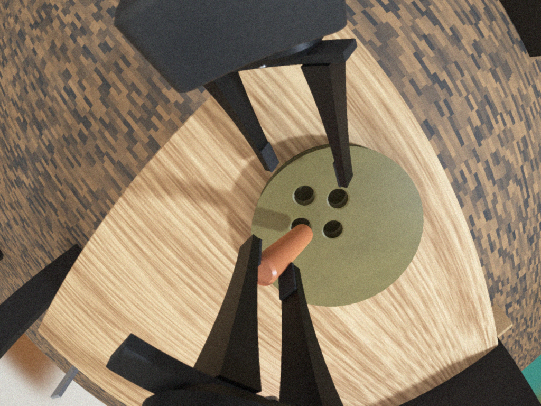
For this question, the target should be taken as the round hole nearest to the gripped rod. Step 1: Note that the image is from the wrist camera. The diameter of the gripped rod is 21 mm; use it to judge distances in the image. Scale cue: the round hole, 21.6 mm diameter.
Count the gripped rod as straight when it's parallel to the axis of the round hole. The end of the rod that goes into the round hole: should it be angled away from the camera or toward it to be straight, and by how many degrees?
Toward the camera, 13.0°
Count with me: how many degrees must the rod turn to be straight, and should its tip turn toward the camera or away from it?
13.0 degrees, toward the camera.
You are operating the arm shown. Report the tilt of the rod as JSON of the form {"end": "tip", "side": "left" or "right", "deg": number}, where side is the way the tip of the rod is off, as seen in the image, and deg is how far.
{"end": "tip", "side": "right", "deg": 17.0}
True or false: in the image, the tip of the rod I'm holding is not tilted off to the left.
True
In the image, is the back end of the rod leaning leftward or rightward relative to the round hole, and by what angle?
Leftward, 17.0°
